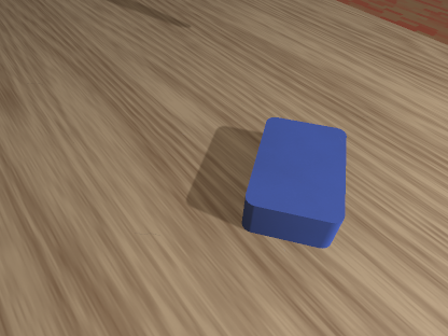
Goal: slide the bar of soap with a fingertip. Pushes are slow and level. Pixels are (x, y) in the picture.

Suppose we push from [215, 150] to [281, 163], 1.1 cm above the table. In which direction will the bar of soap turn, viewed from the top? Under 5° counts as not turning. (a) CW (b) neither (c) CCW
a
